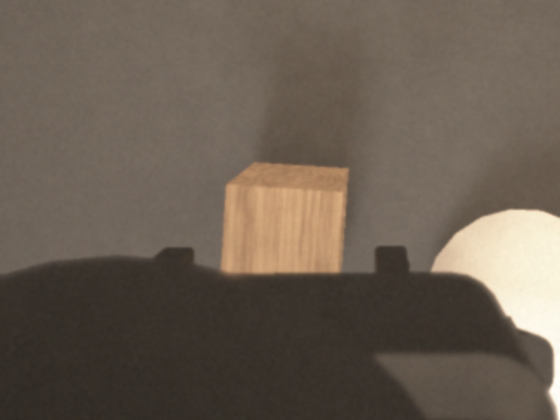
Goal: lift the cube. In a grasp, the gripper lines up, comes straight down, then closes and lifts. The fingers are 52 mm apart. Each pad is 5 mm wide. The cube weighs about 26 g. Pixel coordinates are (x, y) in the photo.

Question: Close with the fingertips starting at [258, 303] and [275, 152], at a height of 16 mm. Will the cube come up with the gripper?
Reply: Yes
